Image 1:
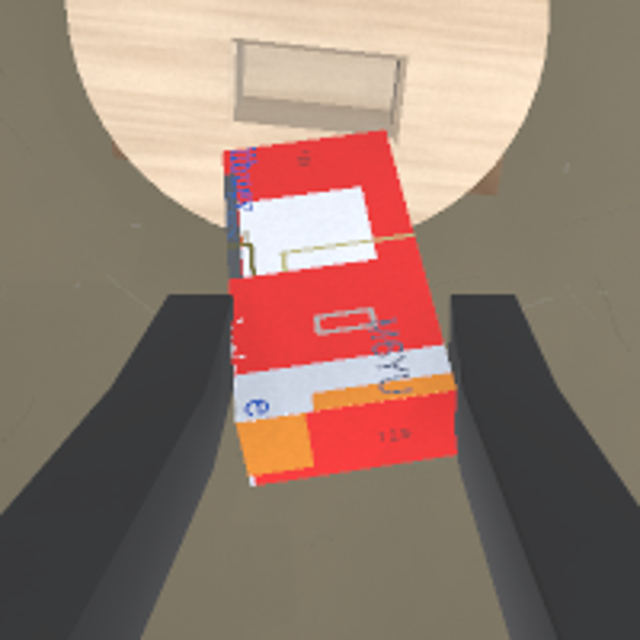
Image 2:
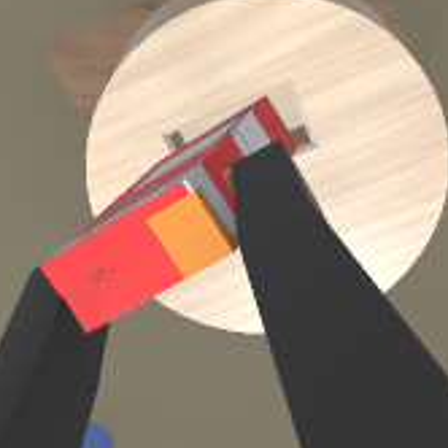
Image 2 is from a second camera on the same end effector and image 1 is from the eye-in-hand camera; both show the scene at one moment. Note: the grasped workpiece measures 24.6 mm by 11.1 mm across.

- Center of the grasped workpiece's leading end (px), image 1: [308, 171]
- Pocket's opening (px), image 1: [315, 93]
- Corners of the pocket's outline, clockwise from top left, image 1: [235, 45], [400, 62], [391, 140], [233, 124]
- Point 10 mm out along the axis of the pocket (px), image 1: [311, 115]
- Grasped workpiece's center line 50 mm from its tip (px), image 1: [346, 407]
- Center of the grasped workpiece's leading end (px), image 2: [227, 153]
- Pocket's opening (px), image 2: [240, 140]
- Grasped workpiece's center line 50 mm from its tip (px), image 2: [145, 246]
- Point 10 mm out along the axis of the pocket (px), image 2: [240, 155]
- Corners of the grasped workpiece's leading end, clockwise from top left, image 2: [159, 160], [266, 94], [298, 145], [191, 208]
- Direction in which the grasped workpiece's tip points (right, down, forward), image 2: [0.24, -0.33, 0.91]
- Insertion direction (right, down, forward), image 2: [0.03, -0.41, 0.91]
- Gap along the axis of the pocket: 21 mm
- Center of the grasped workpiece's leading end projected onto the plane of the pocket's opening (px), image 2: [228, 120]
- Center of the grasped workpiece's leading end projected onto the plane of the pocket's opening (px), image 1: [316, 122]
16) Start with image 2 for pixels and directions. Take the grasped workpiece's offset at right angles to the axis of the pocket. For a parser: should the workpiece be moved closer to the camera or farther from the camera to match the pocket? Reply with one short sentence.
It should be moved farther from the camera.
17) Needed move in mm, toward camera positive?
-4 mm
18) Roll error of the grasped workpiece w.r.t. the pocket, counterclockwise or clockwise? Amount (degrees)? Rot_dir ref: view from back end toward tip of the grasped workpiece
Counterclockwise, 10 degrees
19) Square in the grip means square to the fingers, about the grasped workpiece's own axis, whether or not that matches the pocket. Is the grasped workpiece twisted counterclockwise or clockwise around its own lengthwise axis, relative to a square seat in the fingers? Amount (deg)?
Counterclockwise, 4 degrees
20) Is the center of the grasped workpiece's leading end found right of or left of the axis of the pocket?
Left
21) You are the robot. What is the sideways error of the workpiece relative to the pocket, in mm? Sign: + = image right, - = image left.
-3 mm
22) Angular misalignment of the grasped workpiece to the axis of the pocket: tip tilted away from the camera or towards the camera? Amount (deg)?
Away, 5 degrees
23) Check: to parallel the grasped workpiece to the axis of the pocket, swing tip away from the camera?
No
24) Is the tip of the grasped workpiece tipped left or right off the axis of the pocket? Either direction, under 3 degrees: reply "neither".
Right
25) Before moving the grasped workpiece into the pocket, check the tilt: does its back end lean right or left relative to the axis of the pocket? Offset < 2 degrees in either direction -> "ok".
Left
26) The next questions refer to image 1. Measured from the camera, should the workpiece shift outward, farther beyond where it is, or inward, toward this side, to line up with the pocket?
Inward
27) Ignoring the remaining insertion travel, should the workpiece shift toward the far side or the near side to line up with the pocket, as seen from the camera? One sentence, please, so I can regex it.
It should shift toward the near side.
